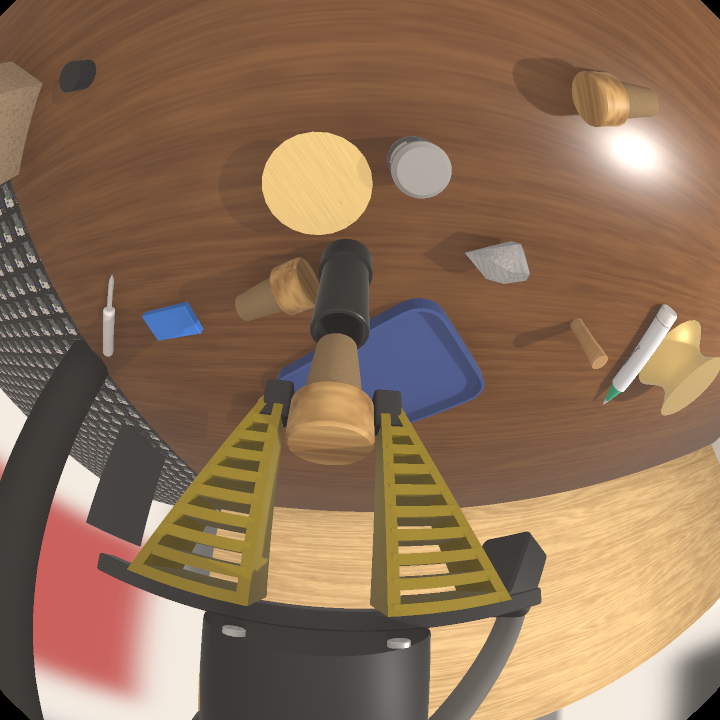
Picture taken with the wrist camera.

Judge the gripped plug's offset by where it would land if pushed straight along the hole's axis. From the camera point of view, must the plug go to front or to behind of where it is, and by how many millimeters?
To front, 5.2 mm
